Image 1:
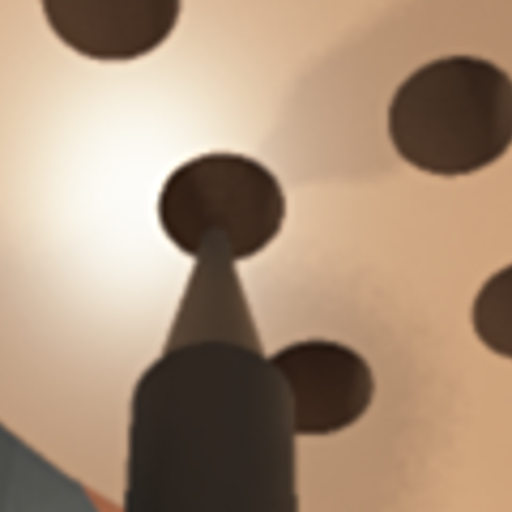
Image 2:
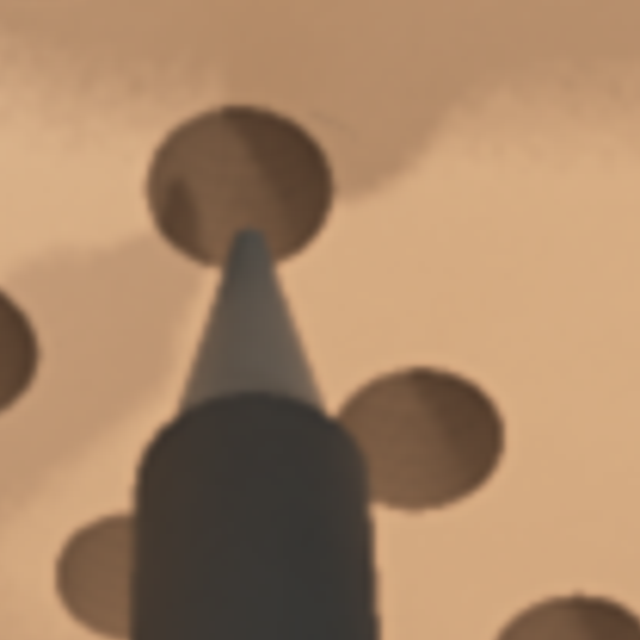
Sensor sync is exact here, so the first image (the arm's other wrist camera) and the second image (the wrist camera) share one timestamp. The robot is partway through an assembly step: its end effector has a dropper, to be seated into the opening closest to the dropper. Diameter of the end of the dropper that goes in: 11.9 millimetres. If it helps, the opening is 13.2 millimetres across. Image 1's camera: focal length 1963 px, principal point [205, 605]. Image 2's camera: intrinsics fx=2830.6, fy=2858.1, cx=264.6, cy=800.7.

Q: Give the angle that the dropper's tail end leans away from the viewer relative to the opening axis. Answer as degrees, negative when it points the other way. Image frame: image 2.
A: 0

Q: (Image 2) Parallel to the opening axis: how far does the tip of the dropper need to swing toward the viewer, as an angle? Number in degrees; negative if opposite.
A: 0

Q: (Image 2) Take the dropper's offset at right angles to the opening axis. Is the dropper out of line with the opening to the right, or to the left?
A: right

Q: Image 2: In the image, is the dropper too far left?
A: No

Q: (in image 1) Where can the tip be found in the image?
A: [215, 238]

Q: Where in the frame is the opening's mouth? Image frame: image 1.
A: [220, 208]

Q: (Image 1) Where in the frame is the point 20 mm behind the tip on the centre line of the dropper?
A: [213, 358]

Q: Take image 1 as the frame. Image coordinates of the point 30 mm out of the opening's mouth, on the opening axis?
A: [222, 388]

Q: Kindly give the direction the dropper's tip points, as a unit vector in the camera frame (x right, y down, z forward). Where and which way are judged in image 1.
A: [0.01, -0.69, 0.72]

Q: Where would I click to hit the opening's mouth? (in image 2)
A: [239, 190]

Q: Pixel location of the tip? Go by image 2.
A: [249, 243]

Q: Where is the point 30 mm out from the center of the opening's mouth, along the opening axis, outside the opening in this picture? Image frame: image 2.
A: [236, 451]

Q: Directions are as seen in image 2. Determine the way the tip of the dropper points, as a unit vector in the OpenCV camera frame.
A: [-0.01, -0.69, 0.72]

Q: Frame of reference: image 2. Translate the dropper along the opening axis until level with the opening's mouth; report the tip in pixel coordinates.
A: [249, 195]

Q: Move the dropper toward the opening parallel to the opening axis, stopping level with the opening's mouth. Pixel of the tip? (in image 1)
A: [214, 205]
